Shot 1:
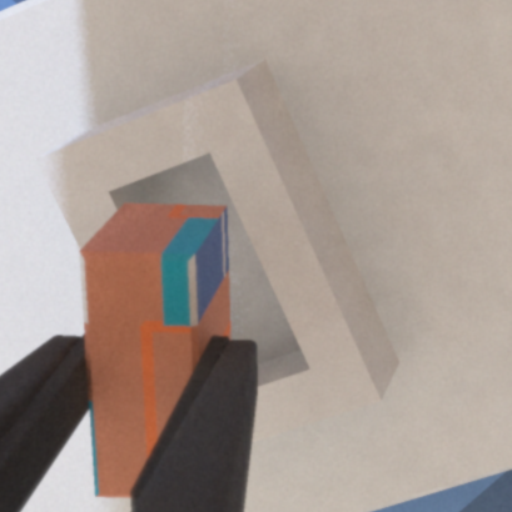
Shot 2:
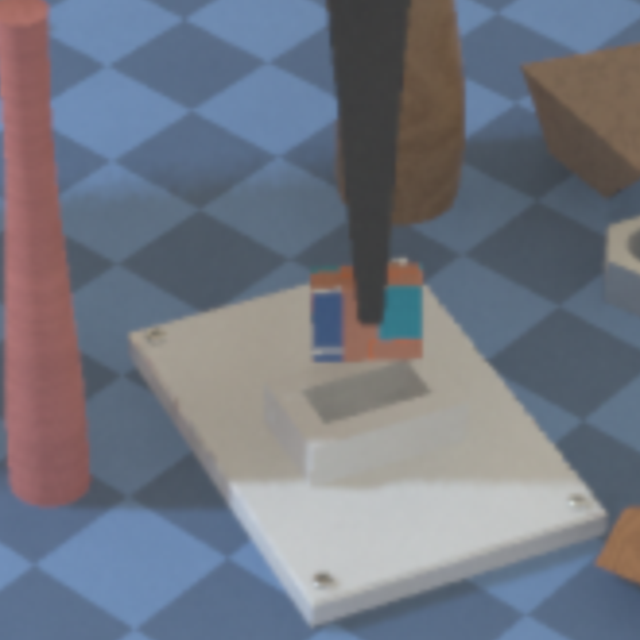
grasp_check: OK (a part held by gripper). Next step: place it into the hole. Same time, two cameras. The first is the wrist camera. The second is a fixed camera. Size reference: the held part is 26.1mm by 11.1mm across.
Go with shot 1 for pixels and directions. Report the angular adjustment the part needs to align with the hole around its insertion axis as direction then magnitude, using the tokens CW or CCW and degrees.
CCW 23

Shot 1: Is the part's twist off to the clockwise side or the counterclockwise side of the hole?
clockwise

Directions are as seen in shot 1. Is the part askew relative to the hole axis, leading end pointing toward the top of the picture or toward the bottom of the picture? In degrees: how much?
down, 2°

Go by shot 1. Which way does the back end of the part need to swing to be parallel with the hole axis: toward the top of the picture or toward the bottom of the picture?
down

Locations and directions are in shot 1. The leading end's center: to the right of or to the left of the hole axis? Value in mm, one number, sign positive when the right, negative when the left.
0.5

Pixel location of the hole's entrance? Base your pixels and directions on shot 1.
(210, 281)

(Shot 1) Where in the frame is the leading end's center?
(181, 316)

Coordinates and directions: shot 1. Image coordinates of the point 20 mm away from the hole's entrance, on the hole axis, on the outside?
(154, 342)

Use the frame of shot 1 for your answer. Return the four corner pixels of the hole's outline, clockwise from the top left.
(108, 191), (209, 152), (310, 369), (211, 402)

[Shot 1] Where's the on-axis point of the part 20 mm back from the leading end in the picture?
(142, 380)

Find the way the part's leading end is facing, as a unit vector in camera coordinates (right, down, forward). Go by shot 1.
[0.00, -0.32, 0.95]

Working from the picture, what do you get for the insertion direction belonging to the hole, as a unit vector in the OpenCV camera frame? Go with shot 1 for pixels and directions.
[0.14, -0.36, 0.92]

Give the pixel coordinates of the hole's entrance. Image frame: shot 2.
(366, 391)

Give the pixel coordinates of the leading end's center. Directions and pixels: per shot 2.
(367, 350)

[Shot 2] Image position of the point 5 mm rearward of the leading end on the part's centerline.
(366, 332)

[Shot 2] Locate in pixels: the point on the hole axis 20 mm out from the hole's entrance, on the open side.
(369, 326)

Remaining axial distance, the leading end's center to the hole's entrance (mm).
12.4 mm

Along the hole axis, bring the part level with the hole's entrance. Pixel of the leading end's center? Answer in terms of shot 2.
(365, 390)

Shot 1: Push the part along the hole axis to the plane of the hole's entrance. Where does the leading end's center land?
(214, 280)
